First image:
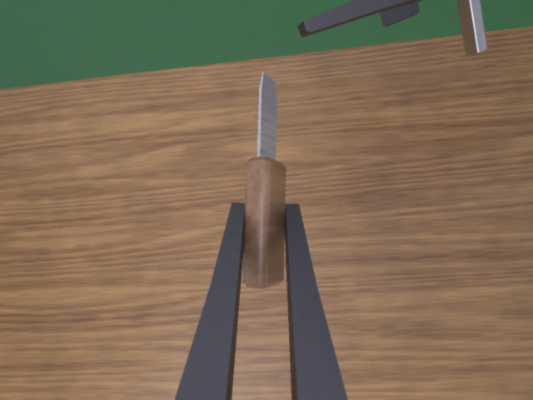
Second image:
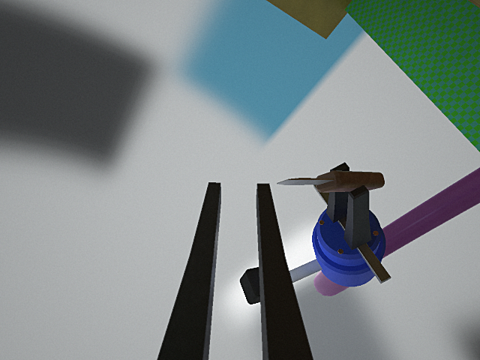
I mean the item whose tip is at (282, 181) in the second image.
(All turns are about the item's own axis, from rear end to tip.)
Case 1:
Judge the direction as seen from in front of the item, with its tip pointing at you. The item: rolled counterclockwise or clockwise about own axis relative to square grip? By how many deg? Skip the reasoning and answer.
Clockwise, 29.8 degrees
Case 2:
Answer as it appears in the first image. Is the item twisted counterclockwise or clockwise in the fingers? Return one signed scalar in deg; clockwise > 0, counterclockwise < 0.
-29.8
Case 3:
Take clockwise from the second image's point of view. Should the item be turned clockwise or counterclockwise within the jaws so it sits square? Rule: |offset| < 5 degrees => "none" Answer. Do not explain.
Counterclockwise
